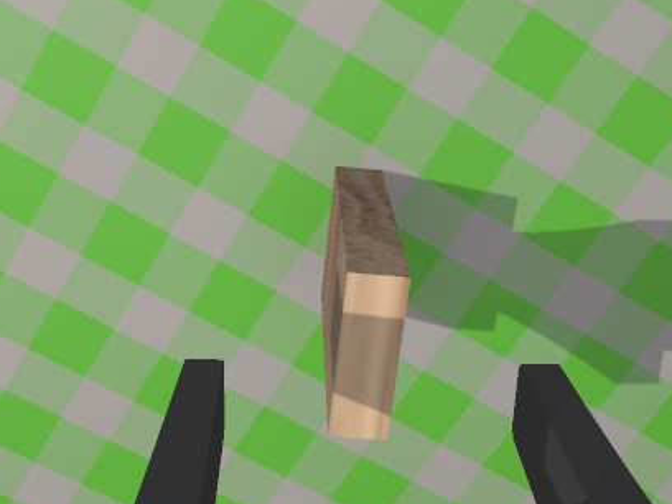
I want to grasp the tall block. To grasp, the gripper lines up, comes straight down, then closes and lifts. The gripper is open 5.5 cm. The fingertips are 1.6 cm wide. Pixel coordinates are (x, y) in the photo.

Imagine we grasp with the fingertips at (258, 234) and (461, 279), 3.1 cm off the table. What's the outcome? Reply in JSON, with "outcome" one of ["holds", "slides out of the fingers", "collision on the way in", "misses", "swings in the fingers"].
{"outcome": "holds"}
